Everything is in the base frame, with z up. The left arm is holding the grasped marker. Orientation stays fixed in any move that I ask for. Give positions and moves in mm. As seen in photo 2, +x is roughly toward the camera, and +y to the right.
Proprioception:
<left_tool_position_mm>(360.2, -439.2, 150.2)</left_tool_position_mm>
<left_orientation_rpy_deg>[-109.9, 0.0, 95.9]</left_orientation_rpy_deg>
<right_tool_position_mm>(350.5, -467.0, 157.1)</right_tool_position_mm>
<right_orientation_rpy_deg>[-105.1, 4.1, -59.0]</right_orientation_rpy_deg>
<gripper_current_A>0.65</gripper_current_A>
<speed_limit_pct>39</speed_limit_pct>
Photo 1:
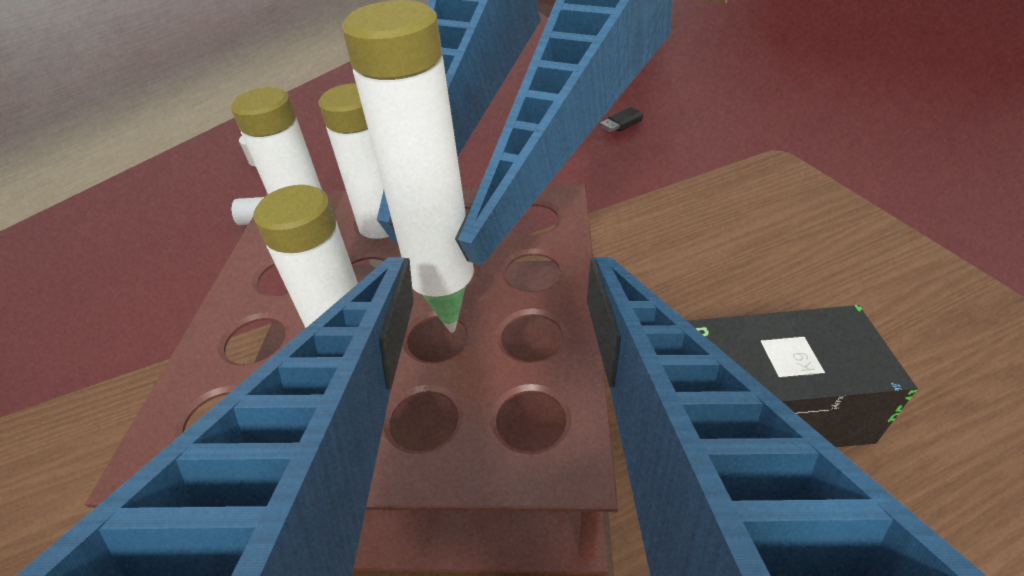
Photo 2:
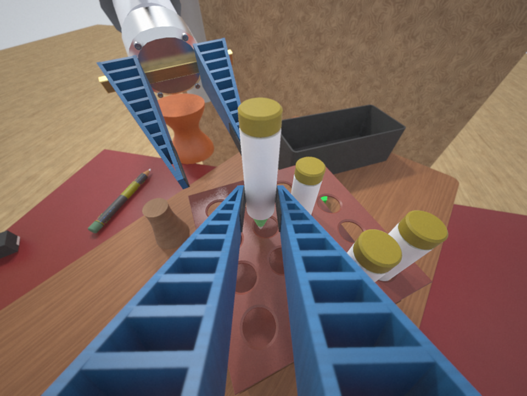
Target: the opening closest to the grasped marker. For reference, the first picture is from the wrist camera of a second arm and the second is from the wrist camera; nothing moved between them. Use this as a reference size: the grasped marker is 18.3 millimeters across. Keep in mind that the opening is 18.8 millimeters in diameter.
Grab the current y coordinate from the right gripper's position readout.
-467.0 mm
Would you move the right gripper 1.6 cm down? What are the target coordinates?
(350.5, -467.0, 141.1)
